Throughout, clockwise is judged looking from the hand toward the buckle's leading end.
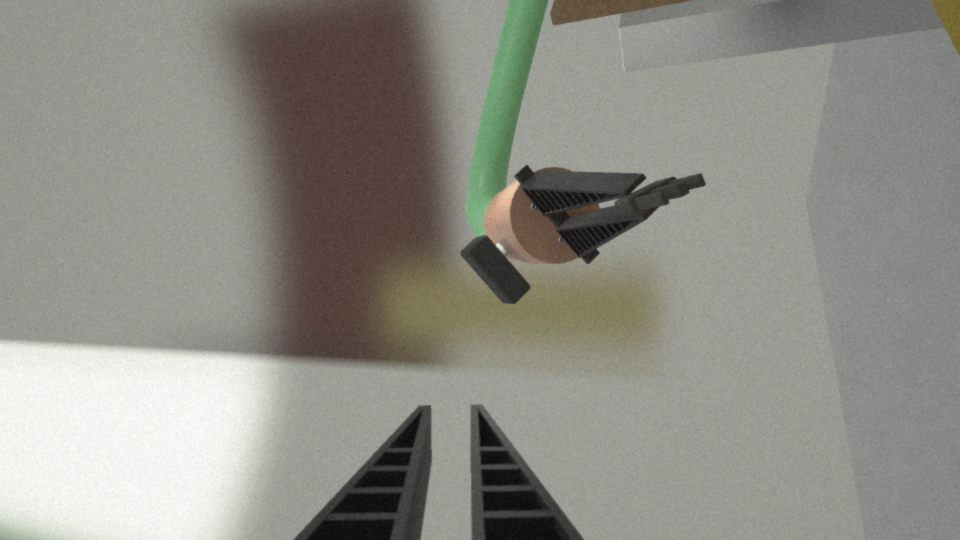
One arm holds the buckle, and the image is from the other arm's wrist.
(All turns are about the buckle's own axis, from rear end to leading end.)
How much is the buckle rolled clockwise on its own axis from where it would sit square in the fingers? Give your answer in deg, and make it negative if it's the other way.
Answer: -17
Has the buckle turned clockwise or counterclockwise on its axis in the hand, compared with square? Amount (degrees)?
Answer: Counterclockwise, 17°
